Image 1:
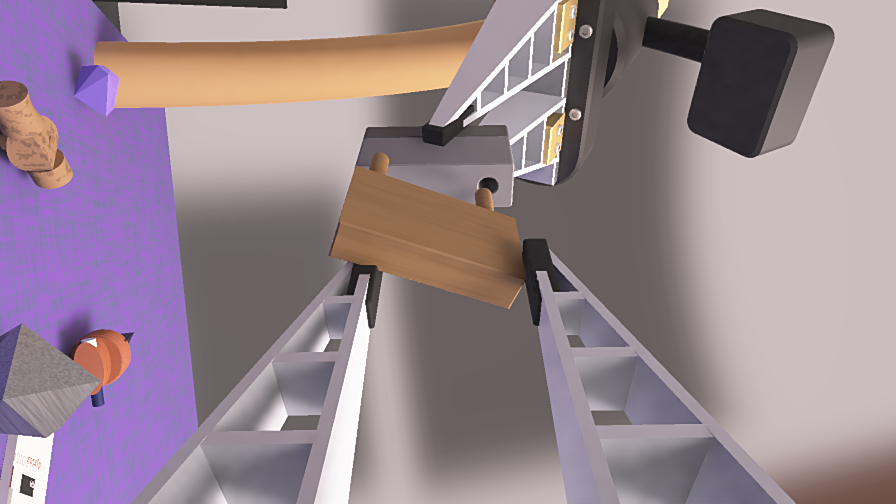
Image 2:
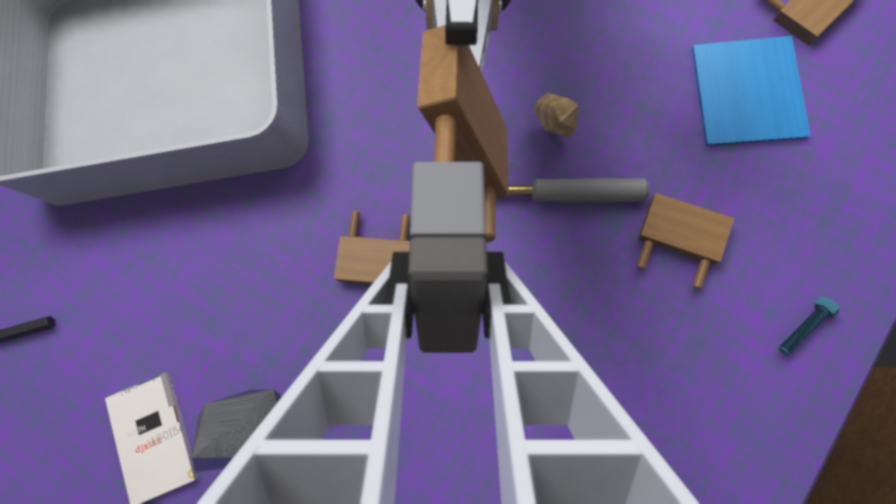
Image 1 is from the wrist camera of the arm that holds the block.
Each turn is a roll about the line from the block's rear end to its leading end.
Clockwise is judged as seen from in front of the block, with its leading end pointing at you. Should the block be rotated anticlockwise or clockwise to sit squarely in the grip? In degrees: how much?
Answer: 22 degrees clockwise
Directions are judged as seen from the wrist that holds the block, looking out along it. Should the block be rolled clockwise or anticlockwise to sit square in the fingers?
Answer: anticlockwise
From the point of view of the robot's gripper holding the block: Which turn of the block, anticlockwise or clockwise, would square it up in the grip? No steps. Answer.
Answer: anticlockwise
